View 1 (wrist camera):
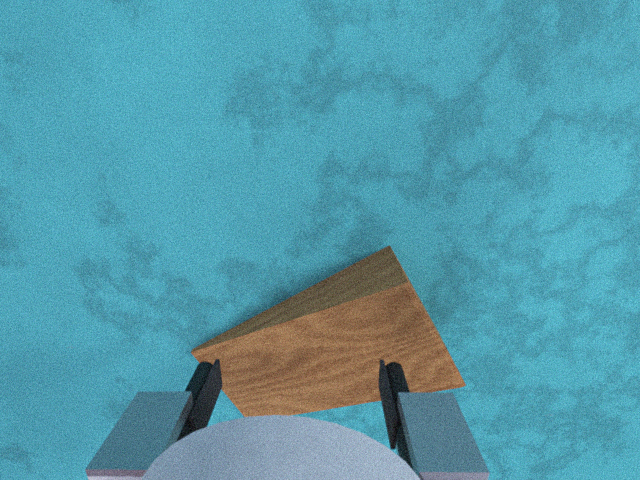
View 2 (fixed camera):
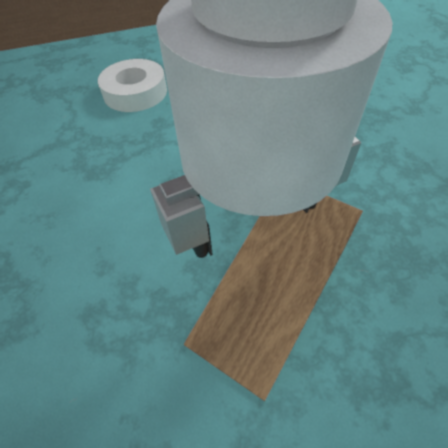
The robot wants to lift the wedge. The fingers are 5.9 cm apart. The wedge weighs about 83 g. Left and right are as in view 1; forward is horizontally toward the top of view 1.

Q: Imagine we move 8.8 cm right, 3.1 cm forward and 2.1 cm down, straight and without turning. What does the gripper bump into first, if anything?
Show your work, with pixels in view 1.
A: Path of the gripper's tip: (299, 372) to (523, 273)
Height above the table: 5.0 cm to 2.8 cm
After 6.4 cm, a finger hits the wedge at (374, 293).
Answer: The wedge

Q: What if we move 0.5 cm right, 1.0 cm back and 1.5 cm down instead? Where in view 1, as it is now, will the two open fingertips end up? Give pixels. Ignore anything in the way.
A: (244, 367) and (384, 367)

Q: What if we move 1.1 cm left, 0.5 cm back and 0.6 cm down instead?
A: (198, 370) and (346, 370)

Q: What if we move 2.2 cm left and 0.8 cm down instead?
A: (172, 357) and (320, 357)

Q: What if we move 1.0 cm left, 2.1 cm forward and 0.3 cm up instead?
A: (185, 327) and (355, 328)
